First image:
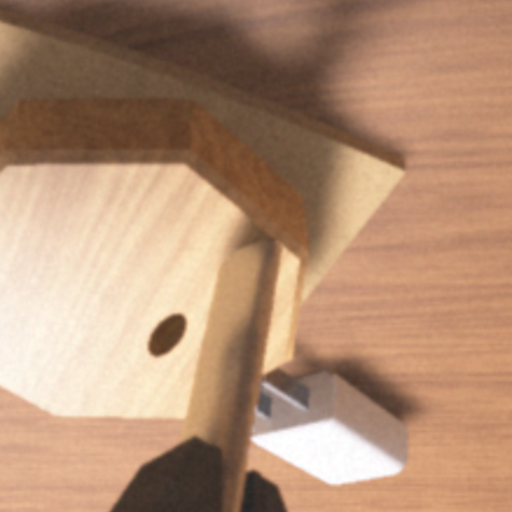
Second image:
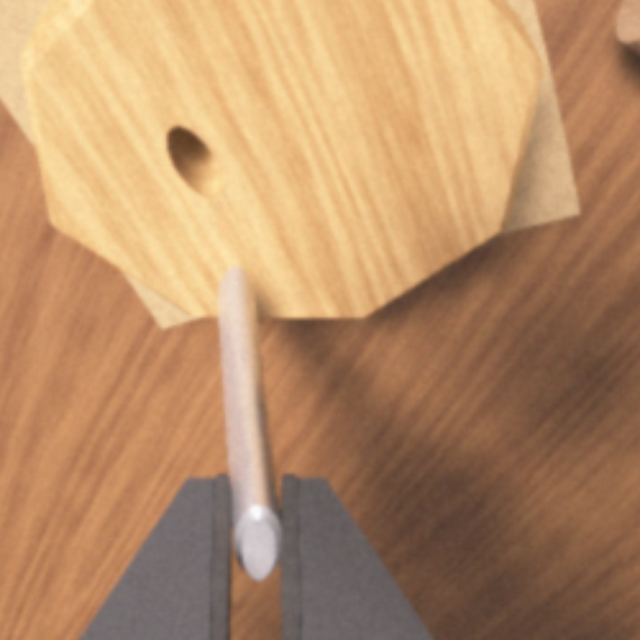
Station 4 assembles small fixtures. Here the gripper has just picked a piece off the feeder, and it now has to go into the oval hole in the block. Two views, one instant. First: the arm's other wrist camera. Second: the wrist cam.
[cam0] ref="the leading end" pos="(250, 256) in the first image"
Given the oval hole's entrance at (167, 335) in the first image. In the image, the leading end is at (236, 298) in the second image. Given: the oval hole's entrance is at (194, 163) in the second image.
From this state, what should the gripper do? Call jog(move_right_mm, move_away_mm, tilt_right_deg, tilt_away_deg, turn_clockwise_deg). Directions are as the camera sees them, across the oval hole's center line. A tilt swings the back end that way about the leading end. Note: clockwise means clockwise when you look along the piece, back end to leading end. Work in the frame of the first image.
jog(-14.1, 21.2, 9, -3, -23)
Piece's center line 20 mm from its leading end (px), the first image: (231, 351)
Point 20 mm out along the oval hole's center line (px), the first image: (162, 424)
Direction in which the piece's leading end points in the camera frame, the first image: [0.17, -0.85, 0.49]
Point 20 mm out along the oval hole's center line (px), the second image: (185, 256)
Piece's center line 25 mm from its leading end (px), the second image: (245, 404)
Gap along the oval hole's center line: 1.0 mm
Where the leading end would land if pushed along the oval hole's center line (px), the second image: (236, 294)
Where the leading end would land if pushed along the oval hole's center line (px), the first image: (250, 252)
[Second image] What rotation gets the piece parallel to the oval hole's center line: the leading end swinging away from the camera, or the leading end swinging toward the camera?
Toward
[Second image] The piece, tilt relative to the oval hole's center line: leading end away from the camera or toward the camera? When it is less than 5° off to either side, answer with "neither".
Away
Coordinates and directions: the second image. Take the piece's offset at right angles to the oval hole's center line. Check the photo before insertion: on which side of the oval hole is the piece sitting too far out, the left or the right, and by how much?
The right, 7.3 mm
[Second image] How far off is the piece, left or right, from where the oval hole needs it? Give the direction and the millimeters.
7.3 mm right
